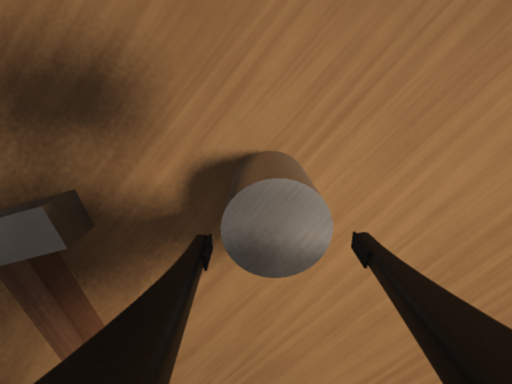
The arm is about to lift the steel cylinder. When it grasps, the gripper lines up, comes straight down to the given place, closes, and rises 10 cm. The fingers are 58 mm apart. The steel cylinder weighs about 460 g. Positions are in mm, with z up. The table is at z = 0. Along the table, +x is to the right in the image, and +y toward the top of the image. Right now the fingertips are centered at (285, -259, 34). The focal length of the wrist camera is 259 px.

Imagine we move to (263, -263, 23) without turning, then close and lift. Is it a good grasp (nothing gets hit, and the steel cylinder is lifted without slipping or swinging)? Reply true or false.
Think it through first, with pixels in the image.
Open fingertips: (169, 237) and (294, 235)
Their height above the table: 23 mm
Way in: a finger hits the steel cylinder at (303, 271).
Answer: false
